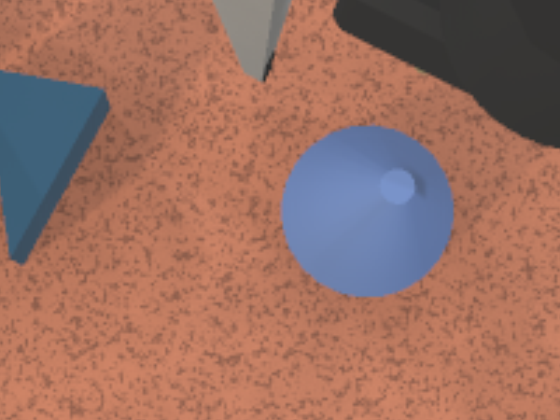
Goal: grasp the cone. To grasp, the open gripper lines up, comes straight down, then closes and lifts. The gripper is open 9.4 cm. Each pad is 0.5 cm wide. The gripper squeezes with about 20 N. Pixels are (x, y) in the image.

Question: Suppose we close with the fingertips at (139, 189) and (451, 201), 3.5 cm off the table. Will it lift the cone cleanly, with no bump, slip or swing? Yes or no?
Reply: Yes
